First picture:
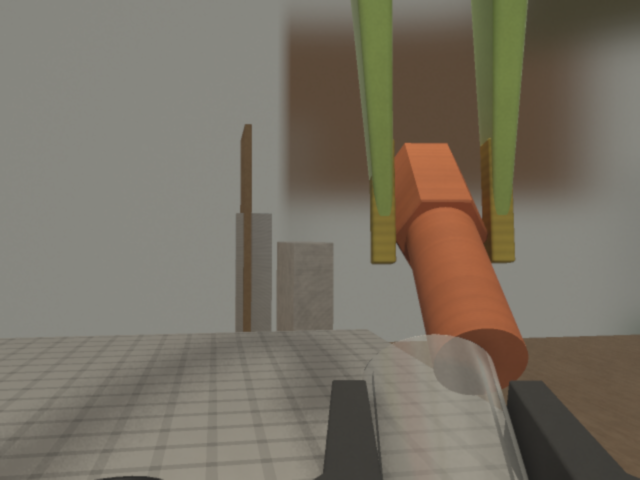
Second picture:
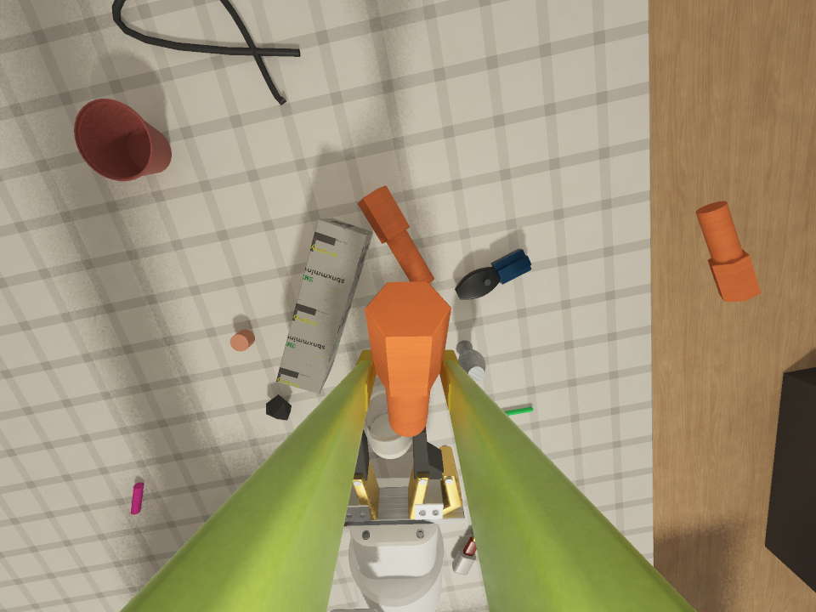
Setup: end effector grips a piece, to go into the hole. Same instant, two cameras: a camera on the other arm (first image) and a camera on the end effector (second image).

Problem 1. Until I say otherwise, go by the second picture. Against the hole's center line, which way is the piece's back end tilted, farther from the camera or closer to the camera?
farther
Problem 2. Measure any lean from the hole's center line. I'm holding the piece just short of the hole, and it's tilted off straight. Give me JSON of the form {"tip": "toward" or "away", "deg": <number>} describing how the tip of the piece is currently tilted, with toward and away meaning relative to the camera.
{"tip": "toward", "deg": 6}
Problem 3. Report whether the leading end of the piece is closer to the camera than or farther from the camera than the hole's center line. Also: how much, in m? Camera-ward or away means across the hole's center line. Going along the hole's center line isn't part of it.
closer, 0.0038 m
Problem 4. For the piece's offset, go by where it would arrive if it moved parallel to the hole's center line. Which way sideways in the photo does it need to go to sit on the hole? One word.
left
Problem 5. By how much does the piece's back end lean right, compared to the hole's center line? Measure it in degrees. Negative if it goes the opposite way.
1
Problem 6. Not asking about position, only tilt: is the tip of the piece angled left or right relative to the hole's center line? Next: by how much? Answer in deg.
left, 1 deg
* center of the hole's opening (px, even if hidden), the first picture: (427, 377)
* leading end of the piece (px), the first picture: (480, 363)
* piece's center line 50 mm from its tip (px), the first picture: (440, 233)
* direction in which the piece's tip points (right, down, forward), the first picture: [-0.01, 0.55, -0.83]
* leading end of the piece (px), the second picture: (408, 417)
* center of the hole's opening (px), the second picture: (386, 414)
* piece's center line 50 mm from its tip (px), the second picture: (408, 366)
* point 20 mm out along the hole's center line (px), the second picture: (384, 400)
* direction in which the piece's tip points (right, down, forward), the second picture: [0.00, 0.66, 0.75]
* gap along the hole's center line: 0.0016 m
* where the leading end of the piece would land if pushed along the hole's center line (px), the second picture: (408, 418)
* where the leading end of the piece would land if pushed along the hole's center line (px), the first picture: (482, 369)
